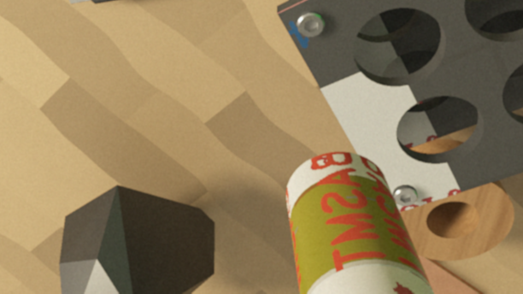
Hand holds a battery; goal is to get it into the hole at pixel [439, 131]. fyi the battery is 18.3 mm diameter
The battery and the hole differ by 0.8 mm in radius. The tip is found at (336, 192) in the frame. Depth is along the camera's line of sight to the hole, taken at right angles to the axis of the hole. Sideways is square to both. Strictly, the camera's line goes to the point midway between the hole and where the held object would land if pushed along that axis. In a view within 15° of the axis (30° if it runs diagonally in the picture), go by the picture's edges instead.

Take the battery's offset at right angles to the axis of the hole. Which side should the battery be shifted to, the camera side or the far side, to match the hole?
The far side, 18.2 mm.
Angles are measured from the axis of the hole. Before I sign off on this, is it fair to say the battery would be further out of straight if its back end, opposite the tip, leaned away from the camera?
No
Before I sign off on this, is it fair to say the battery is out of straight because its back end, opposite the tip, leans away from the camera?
No
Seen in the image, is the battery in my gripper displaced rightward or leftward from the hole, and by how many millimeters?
Leftward, 23.2 mm
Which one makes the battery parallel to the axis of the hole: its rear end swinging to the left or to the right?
left
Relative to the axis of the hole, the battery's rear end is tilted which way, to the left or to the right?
right
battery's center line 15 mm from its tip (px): (353, 252)
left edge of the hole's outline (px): (397, 140)
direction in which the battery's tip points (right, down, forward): [0.05, -0.39, 0.92]
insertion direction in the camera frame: [0.11, -0.46, 0.88]
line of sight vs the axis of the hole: 39°
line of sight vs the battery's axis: 39°
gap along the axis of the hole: 33.6 mm
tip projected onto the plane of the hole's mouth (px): (322, 94)
